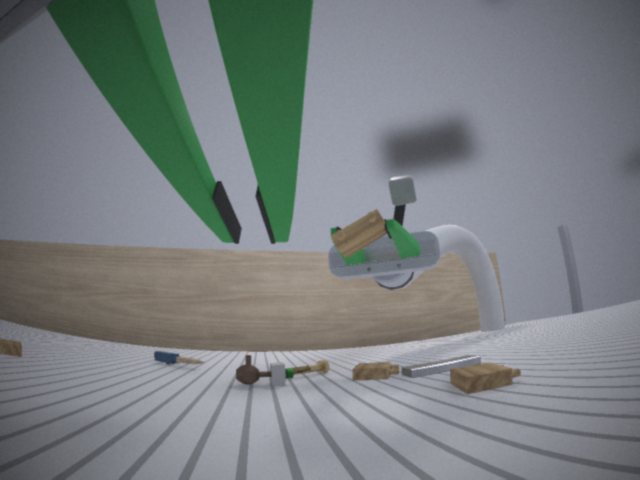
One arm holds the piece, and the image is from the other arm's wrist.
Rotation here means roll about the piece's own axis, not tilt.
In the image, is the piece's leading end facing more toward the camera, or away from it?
toward
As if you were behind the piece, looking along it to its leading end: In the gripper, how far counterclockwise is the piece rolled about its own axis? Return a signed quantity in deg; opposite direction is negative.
-25
